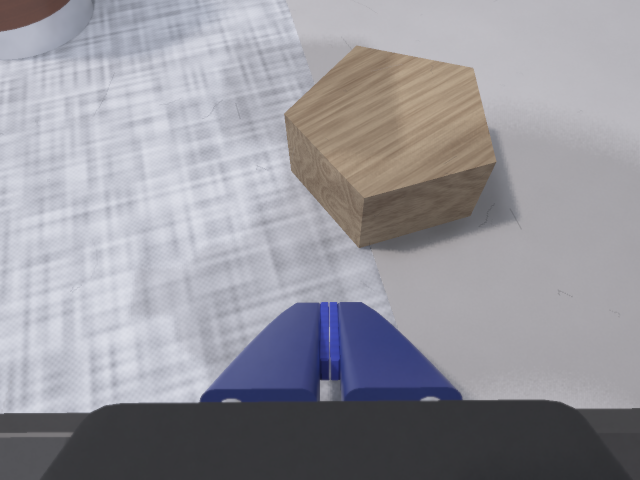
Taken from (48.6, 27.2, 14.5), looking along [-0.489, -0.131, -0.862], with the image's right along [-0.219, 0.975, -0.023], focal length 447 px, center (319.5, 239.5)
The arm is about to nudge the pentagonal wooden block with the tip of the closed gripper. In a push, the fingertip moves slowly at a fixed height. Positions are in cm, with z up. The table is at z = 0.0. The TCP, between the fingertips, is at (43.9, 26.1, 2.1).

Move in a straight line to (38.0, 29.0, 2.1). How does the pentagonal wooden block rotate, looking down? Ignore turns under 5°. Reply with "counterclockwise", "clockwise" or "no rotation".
counterclockwise

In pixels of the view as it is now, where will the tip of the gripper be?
(445, 171)
